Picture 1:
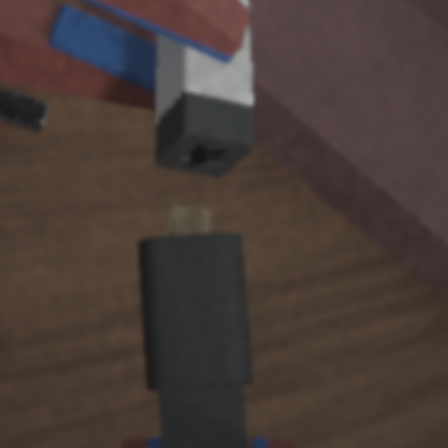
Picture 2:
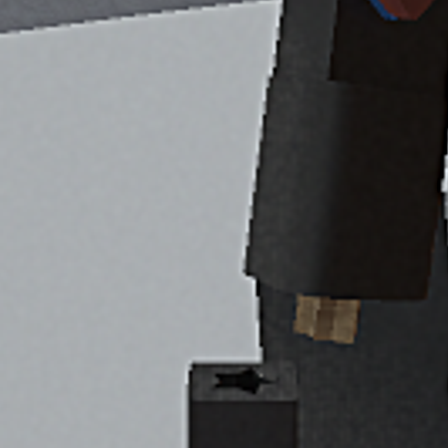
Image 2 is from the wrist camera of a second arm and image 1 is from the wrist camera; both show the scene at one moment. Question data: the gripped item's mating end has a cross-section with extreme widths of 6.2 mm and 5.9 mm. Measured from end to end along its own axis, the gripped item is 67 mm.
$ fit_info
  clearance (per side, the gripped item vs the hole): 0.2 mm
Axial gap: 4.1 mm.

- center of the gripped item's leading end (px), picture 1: [187, 209]
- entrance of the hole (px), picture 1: [203, 156]
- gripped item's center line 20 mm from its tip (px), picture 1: [198, 355]
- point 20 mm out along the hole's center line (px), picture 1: [205, 304]
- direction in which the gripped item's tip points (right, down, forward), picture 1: [-0.08, -0.95, 0.29]
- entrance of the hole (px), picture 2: [242, 380]
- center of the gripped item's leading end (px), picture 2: [327, 336]
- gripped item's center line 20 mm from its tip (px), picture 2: [355, 130]
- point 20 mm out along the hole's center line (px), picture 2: [242, 177]
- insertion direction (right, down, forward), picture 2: [0.00, 0.99, 0.15]
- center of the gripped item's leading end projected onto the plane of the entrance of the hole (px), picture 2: [326, 375]
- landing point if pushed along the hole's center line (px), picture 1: [187, 182]
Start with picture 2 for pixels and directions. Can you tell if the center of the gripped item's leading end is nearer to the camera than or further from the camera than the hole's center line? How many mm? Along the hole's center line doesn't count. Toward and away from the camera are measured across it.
2 mm further
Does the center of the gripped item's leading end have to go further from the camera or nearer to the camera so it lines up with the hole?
nearer
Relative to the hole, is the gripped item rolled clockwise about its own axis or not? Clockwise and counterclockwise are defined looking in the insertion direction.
no
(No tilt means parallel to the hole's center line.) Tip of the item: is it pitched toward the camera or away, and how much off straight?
Toward, 8°
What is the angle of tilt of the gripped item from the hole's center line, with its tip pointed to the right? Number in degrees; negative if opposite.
-7
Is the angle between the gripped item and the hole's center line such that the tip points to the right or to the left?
left
